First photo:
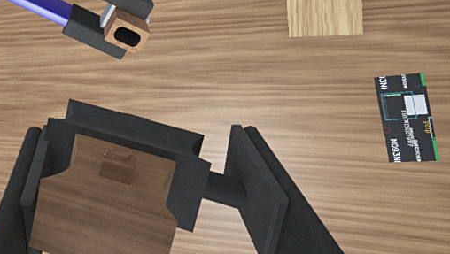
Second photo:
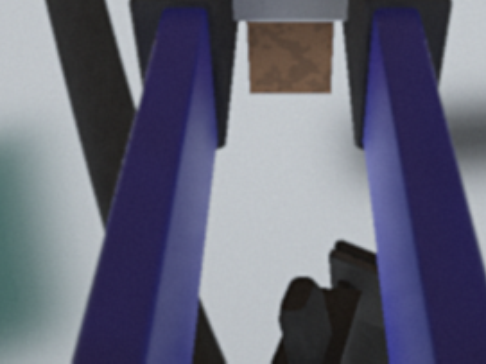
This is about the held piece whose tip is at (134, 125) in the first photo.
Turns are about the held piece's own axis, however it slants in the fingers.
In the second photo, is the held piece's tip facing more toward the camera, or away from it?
toward
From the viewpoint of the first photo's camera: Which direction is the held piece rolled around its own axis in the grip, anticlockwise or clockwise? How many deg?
clockwise, 12 degrees
